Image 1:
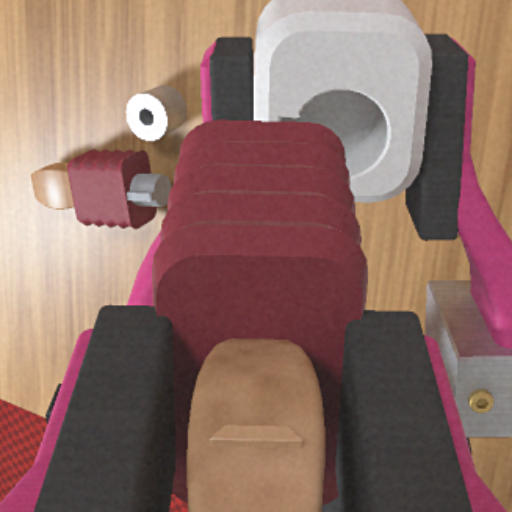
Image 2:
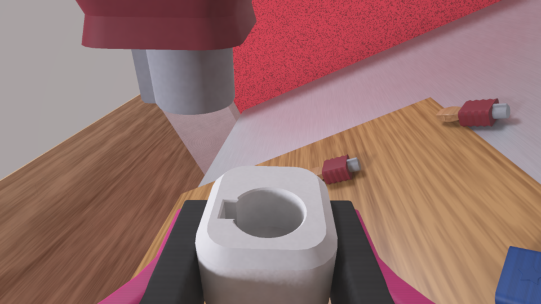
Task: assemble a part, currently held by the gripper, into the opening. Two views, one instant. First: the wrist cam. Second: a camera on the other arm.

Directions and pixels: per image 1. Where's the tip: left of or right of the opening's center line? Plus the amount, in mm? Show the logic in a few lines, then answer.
Tip at (261, 197), opening at (340, 135)
Gap along the axis ≈ 23.9 mm
Pushed straight in, it lands at (263, 132)
Its miss has a component of 77.1 px left
Scale that way ≈ 6.17 px/mm
Offset = 77.1 / 6.17 = 12.5 mm
Final answer: Left, 12.5 mm
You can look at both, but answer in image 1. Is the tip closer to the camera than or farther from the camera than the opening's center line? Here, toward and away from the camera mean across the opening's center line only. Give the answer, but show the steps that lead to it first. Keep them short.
Image 1: tip at (261, 197), opening at (340, 135)
Image 2: tip at (196, 100), opening at (268, 209)
Let g be the gap along the axis, d the offset away from image 1's camera, and s the offset to the right in image 1
s ≈ -12.5 mm
In image 1 it looks 6.2 mm out along the axis: 0.38 g + 0.92 d + 0.11 s = 6.2
In image 2 it looks 18.8 mm out along the axis: 0.76 g - 0.64 d + 0.05 s = 18.8
Solving: g = 24.1 mm, d = -1.7 mm
Final answer: Closer
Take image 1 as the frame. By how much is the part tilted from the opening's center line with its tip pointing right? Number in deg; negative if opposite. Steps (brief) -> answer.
Tip at (261, 197)
50 mm back along its center line: (255, 462)
If it were straight, that would be at (255, 462)
The difference has a component of 0.0 px left
At about 11.98 px/mm, that's 0.0 / 11.98 = 0.0 mm
Its back end leans asin(0.0 / 50) = 0° that way
Final answer: 0
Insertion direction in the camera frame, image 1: [0.00, -0.40, 0.92]
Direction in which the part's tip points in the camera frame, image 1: [0.00, -0.40, 0.92]
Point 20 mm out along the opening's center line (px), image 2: (268, 123)
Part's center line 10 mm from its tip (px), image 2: (189, 41)
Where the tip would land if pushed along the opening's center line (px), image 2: (209, 207)
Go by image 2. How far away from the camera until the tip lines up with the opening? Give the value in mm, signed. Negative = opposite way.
-2.4
